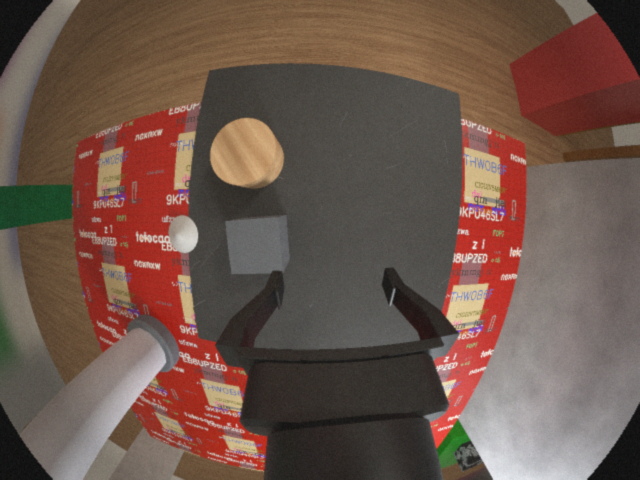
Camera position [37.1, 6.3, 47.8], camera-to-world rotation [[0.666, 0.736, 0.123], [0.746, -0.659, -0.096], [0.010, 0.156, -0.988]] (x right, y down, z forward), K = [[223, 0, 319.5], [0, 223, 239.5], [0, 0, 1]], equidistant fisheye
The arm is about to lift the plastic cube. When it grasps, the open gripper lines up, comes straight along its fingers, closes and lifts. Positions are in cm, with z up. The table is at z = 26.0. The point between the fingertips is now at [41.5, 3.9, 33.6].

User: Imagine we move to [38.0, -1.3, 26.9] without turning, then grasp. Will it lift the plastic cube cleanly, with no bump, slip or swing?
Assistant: Yes.
